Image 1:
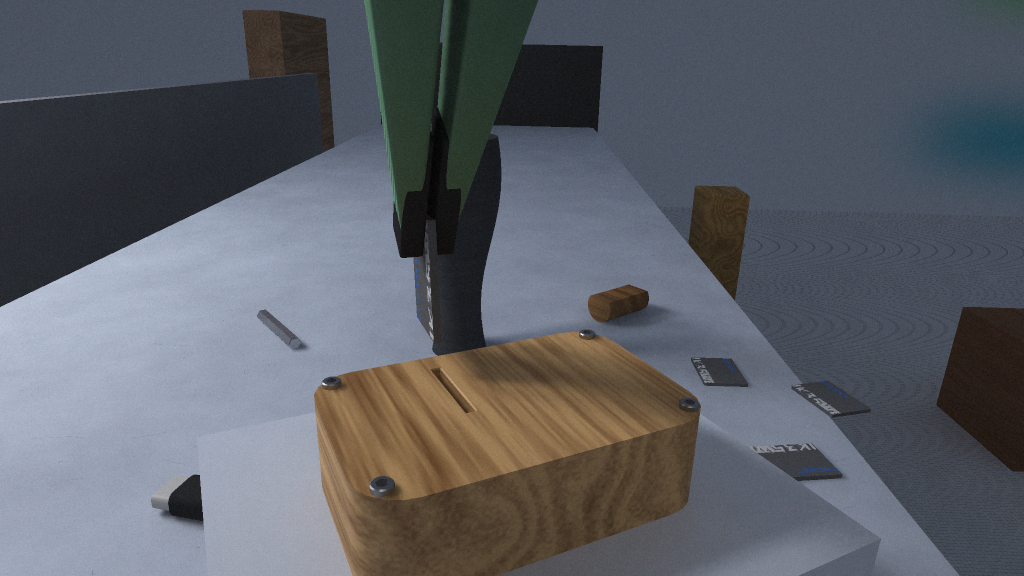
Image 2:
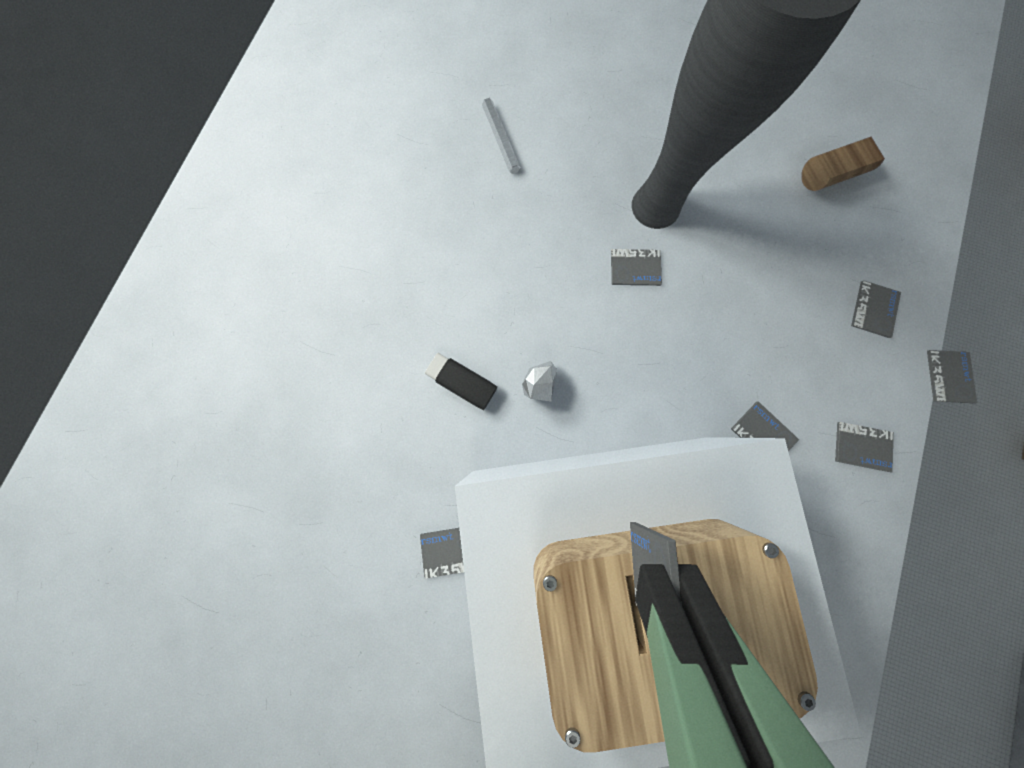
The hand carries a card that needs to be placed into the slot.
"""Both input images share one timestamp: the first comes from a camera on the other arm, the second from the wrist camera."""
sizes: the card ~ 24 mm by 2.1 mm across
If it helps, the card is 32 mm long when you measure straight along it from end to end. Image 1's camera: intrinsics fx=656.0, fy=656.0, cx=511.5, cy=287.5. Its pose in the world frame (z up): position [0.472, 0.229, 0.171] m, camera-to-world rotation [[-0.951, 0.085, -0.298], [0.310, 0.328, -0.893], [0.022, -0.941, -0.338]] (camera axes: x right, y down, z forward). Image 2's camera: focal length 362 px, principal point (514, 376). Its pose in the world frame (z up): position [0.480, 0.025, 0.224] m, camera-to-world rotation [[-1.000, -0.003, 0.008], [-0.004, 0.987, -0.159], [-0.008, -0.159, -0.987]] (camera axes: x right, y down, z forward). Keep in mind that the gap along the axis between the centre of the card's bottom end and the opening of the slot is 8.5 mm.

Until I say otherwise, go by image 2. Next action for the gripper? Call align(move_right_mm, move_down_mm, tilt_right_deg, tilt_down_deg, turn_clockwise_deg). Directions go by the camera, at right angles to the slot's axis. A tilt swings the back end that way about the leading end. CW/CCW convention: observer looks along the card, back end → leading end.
align(2.0, 19.3, 1, 5, -8)
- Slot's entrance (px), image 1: (452, 388)
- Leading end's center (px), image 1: (428, 329)
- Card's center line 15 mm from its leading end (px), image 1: (425, 276)
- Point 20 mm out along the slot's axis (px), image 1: (451, 315)
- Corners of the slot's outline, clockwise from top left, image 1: (431, 369), (440, 367), (475, 410), (466, 412)
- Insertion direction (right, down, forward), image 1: [-0.02, 0.94, 0.34]
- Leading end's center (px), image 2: (635, 562)
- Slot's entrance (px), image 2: (636, 614)
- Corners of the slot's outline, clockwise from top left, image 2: (626, 576), (633, 575), (647, 653), (640, 654)
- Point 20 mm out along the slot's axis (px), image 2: (659, 649)
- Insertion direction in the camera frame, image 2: [0.01, 0.16, 0.99]
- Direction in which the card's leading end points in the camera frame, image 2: [0.02, 0.25, 0.97]
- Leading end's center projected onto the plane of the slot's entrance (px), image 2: (627, 553)
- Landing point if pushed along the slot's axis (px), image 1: (429, 357)
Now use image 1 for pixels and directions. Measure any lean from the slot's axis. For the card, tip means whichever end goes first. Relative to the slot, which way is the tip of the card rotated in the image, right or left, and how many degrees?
Right, 2 degrees
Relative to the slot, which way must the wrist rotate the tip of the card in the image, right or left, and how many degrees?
Left, 2 degrees
